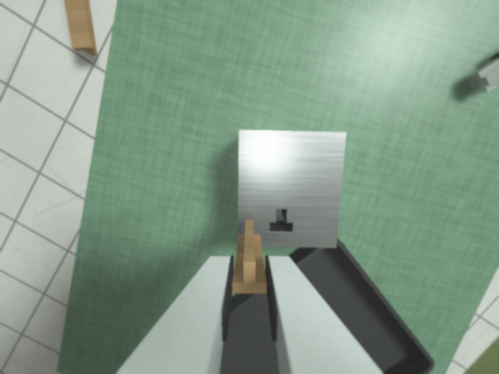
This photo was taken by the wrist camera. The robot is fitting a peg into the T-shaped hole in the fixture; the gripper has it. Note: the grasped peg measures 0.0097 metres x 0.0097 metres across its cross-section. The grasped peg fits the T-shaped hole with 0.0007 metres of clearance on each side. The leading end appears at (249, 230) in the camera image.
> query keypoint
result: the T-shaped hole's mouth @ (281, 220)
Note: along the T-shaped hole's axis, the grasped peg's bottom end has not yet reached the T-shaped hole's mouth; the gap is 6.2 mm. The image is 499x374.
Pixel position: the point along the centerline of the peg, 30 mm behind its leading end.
(249, 264)
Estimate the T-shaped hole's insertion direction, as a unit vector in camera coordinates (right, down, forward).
[0.00, -0.16, 0.99]
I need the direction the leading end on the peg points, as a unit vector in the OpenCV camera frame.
[0.00, -0.16, 0.99]
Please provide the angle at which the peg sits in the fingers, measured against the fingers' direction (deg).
2°
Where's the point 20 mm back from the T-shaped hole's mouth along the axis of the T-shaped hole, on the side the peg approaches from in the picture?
(288, 236)
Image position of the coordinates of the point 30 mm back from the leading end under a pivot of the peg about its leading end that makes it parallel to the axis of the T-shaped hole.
(249, 264)
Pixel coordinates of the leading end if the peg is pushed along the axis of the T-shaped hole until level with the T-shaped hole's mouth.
(249, 225)
